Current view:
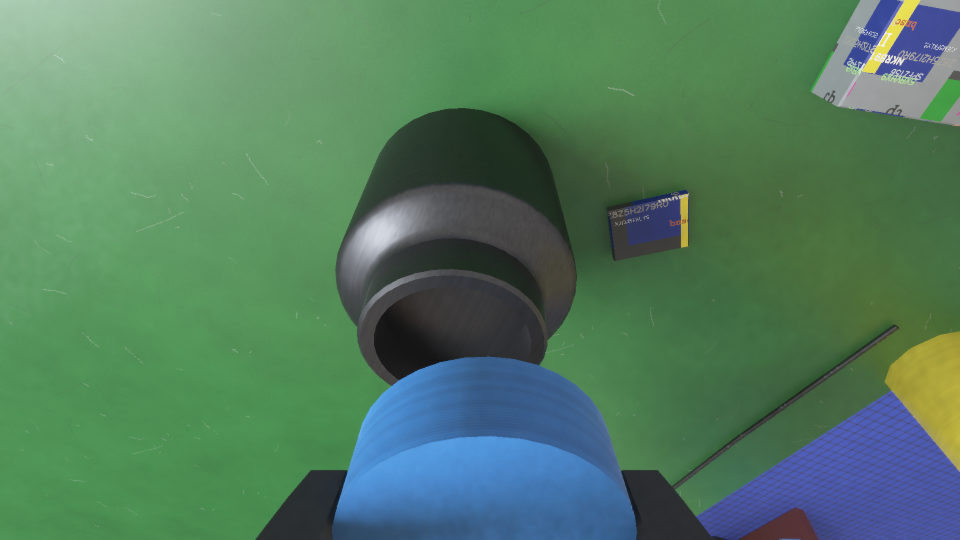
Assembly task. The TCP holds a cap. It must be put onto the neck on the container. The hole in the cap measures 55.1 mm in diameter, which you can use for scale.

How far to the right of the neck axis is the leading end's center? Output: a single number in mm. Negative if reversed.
9.0
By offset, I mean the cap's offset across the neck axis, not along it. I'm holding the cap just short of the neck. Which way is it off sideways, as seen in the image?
Right.
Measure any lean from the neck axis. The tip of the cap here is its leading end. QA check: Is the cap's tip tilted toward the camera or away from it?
The tip is tilted 10.6° away from the camera.
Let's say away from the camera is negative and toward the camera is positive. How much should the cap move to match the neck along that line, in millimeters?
+2.4 mm
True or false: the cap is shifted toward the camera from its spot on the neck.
False
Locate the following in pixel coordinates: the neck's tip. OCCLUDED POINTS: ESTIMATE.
(452, 347)
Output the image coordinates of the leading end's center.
(484, 456)
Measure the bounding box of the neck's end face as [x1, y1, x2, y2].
[360, 275, 544, 403]
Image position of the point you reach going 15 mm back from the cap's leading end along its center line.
(484, 515)
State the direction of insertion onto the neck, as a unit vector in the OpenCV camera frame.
[0.00, -0.61, 0.79]
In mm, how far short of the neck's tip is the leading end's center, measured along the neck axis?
31.7 mm
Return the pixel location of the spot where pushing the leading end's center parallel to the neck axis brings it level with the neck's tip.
(484, 353)
